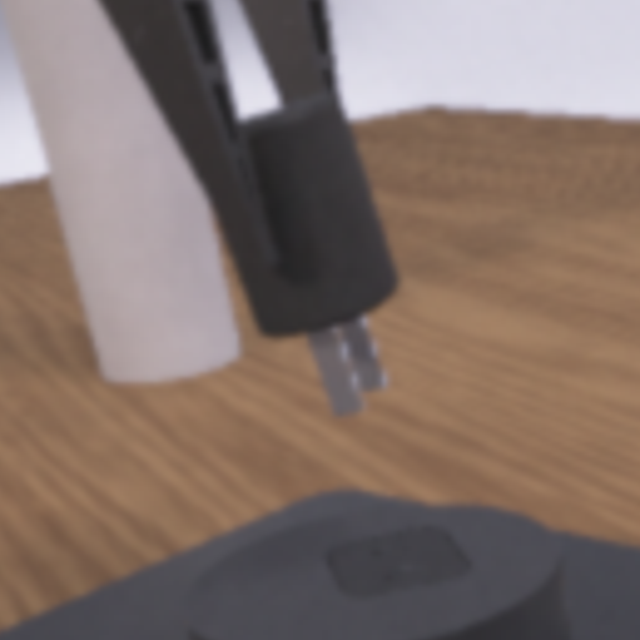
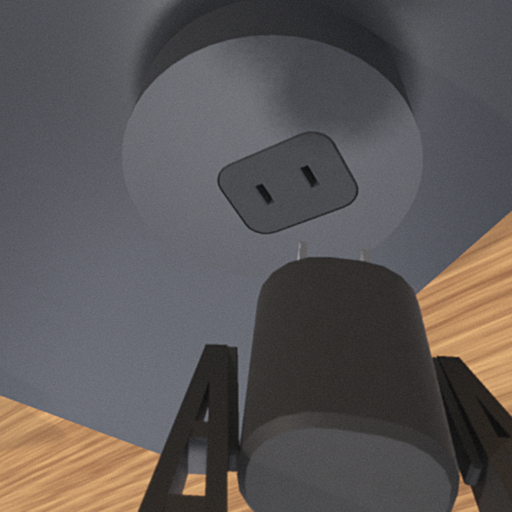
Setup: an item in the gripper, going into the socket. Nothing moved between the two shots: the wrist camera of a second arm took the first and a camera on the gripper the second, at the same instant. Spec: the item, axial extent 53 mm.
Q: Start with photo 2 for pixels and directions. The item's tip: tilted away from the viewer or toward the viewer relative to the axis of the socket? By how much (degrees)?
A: 8° away

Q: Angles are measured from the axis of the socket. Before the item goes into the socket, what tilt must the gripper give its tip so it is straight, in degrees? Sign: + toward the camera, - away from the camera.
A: +8°

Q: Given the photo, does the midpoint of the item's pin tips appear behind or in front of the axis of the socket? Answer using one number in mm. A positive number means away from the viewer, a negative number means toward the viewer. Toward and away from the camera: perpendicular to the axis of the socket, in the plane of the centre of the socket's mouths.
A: -4

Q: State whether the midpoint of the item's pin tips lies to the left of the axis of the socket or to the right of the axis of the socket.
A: Right

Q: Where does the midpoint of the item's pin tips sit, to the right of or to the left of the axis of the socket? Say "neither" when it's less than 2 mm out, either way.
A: Right

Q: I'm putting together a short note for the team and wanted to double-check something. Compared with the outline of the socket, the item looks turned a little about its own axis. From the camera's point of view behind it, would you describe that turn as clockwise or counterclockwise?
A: Clockwise

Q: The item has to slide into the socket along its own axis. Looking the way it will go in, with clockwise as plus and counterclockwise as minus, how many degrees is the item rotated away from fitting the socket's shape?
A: +32°
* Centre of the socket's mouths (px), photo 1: (396, 560)
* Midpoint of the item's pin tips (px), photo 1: (362, 401)
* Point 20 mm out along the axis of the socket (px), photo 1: (378, 464)
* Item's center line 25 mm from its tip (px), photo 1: (318, 274)
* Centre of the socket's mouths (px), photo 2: (287, 186)
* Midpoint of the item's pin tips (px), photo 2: (332, 256)
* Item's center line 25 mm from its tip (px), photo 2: (336, 341)
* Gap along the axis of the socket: 30 mm
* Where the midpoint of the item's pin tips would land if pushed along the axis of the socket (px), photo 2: (324, 173)
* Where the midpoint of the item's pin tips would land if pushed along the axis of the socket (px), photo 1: (388, 543)
